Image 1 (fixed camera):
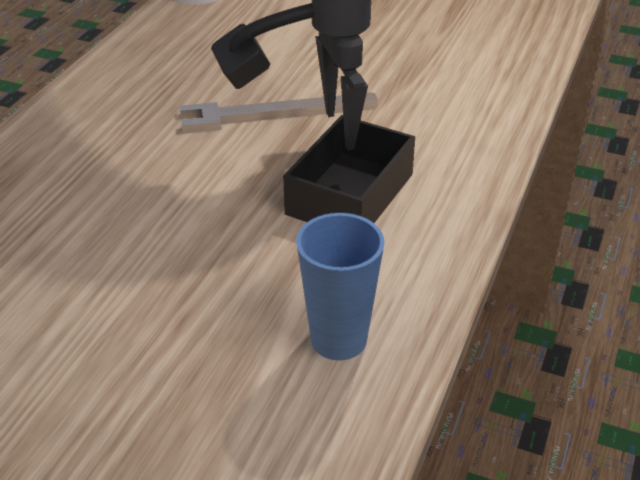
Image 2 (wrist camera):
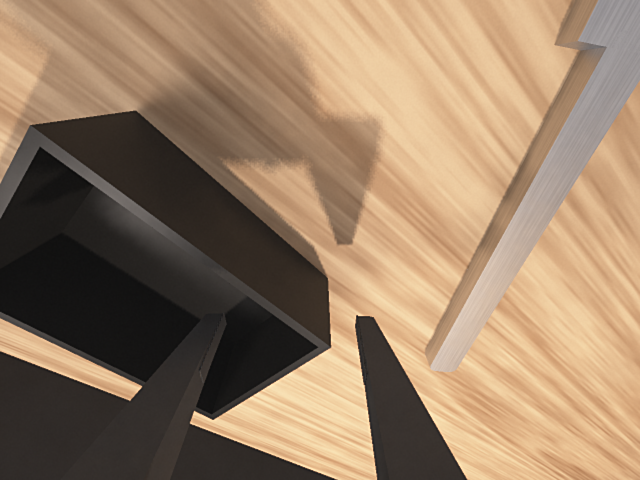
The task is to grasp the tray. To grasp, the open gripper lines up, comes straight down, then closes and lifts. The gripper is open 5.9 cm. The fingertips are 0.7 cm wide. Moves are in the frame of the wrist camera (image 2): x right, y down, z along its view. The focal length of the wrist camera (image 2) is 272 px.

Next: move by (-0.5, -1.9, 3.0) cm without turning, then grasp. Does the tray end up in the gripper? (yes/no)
yes

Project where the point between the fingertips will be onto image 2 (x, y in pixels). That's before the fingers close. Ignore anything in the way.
(287, 269)

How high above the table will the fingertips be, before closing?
0.6 cm
